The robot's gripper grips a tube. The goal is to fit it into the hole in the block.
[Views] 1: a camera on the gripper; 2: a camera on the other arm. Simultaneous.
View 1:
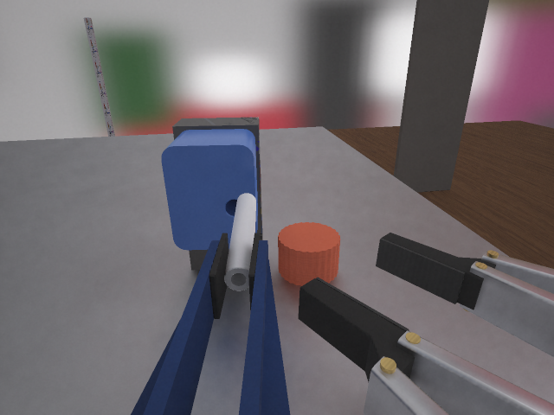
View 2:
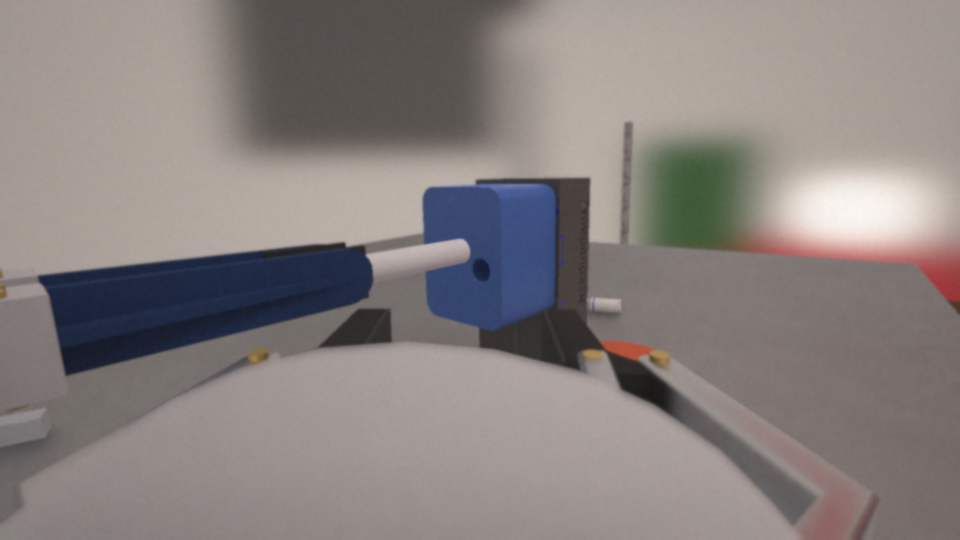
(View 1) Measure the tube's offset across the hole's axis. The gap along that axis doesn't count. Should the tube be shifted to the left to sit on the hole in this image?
Yes

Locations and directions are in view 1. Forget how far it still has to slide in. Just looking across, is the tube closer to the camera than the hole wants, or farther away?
closer
